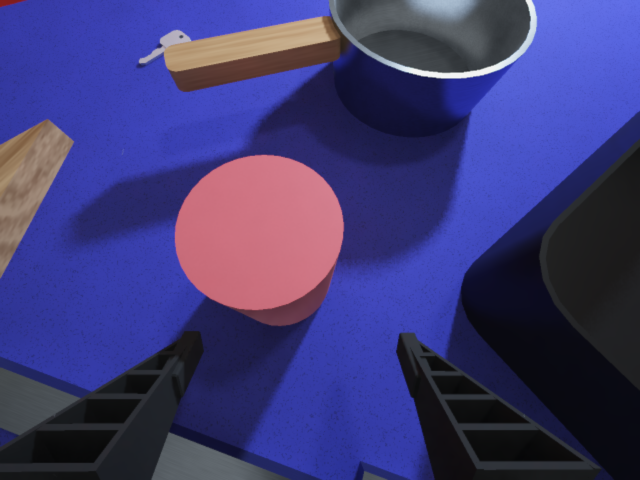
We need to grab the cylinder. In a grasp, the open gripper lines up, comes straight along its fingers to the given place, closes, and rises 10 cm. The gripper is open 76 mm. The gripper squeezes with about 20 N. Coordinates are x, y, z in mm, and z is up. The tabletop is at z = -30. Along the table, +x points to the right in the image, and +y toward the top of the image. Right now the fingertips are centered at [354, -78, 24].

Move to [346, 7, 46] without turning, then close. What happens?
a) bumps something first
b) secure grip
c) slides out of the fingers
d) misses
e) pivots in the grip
d

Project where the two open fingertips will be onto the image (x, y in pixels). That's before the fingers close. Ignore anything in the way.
[194, 125] and [375, 129]

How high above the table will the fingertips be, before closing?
76 mm

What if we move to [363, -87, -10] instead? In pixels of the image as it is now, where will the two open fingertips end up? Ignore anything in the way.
[244, 362] and [398, 363]

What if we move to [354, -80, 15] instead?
[210, 346] and [391, 347]

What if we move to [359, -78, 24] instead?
[216, 341] and [410, 342]

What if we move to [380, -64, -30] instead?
[285, 317] and [414, 318]
